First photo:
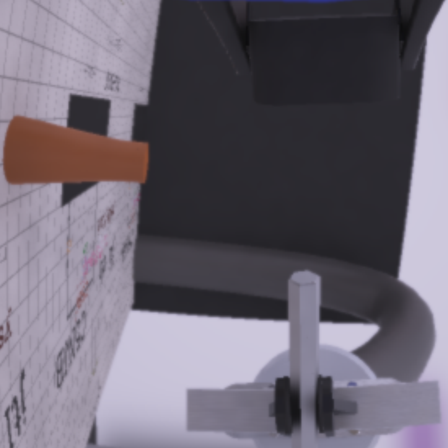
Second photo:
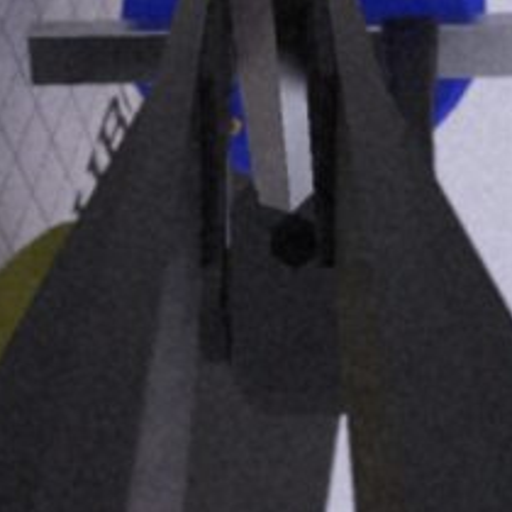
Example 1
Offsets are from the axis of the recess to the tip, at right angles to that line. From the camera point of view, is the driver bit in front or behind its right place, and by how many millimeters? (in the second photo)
In front, 8 mm
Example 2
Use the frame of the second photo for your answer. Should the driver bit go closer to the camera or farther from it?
Farther
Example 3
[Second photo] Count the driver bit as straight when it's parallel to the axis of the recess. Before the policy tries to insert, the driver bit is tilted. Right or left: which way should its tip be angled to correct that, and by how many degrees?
Left, 3 degrees
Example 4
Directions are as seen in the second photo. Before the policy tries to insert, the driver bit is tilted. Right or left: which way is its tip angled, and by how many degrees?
Right, 3 degrees
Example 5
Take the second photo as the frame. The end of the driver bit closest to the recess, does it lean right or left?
It leans right.
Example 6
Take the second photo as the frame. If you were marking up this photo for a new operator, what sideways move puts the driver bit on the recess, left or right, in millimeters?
Right, 2 mm
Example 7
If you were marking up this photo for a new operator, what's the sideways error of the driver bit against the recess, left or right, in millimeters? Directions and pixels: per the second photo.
Left, 2 mm
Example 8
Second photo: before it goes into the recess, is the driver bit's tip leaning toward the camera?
no
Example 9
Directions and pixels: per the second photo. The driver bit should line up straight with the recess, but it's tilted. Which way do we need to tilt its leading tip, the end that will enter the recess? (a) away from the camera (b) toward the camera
b
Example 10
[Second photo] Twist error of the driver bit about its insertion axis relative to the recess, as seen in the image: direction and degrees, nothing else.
counterclockwise 12°
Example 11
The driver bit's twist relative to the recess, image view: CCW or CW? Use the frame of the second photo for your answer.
CCW
